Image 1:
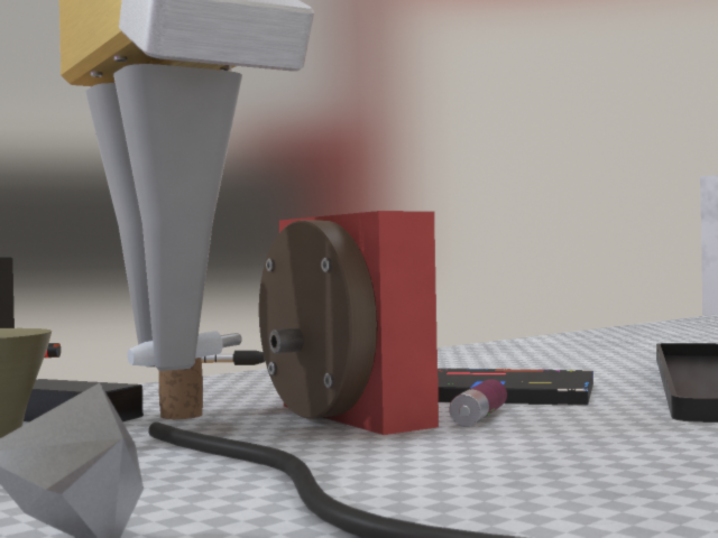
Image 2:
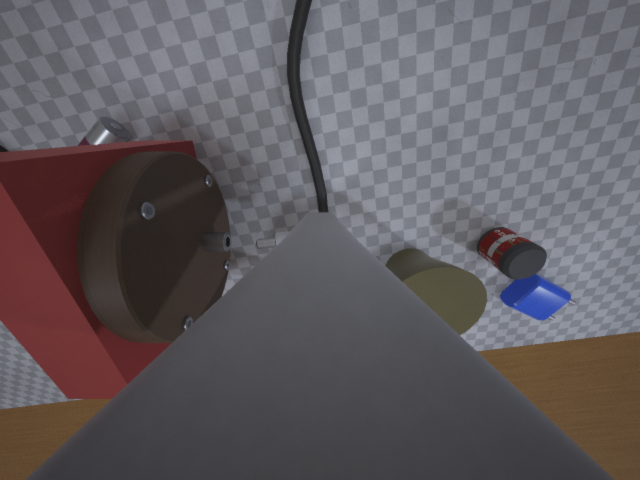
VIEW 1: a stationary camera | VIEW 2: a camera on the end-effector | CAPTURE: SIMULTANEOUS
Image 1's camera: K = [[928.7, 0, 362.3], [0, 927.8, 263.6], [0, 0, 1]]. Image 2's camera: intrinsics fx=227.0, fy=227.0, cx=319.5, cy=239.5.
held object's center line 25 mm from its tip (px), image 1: (187, 347)
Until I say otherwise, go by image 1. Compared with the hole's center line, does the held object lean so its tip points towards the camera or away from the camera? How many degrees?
4° away
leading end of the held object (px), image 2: (256, 244)
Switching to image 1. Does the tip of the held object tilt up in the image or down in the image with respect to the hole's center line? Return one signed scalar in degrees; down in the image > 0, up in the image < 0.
-5
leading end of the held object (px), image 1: (239, 338)
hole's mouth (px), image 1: (274, 341)
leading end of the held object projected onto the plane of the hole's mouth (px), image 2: (226, 244)
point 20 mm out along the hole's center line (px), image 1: (232, 344)
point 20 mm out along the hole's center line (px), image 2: (264, 241)
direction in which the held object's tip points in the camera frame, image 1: [0.81, -0.10, 0.58]
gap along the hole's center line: 16.6 mm
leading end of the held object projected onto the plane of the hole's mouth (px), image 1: (273, 336)
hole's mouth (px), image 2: (227, 241)
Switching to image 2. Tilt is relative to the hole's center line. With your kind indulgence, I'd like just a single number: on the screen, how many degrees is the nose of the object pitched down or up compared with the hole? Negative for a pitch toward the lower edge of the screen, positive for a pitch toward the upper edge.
-6°
